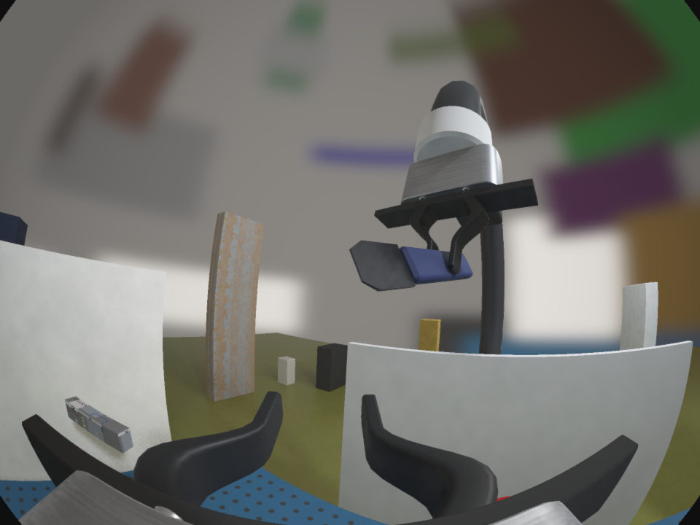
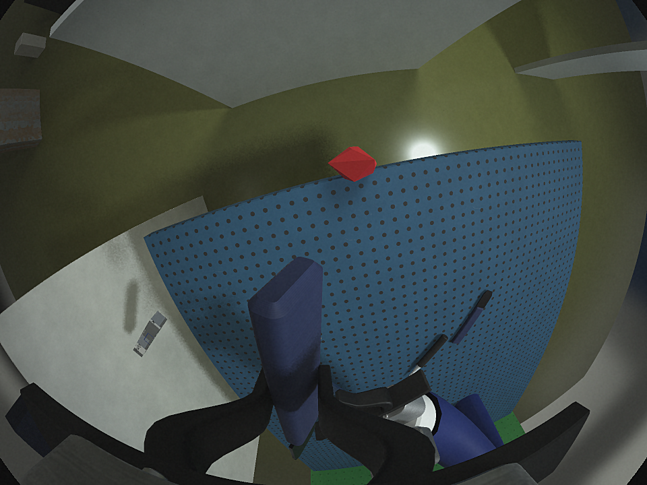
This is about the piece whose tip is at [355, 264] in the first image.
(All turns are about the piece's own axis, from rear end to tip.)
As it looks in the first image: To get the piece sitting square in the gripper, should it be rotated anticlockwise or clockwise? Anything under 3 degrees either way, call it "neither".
Clockwise
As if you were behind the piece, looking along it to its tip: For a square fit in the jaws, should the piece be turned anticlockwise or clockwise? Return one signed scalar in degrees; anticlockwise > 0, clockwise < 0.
25
